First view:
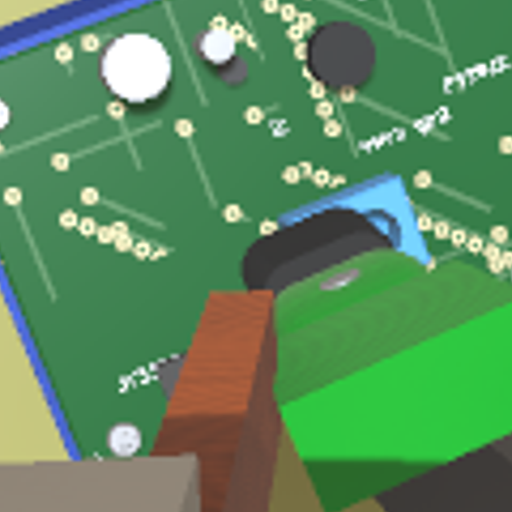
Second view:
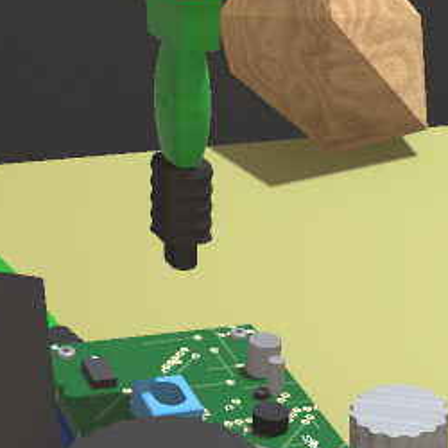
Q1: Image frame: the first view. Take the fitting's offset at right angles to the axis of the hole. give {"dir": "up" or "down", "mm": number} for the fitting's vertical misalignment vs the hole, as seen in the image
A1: {"dir": "up", "mm": 1}
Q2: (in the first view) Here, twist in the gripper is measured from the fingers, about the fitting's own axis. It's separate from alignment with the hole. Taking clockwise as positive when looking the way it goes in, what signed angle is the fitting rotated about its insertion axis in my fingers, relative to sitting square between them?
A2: -20°
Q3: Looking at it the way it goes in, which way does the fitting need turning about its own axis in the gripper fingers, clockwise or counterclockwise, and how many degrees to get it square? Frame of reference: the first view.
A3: 20° clockwise
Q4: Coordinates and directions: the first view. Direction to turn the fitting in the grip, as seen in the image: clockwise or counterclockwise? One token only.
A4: clockwise
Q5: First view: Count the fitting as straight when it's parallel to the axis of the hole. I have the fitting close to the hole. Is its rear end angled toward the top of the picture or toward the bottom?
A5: Bottom
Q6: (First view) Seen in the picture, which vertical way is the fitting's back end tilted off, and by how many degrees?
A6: Down, 3°
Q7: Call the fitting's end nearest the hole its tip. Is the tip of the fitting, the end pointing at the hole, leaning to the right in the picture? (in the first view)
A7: Yes
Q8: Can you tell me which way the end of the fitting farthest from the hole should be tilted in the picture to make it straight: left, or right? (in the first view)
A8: Right
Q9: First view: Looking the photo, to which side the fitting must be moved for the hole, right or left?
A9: Right
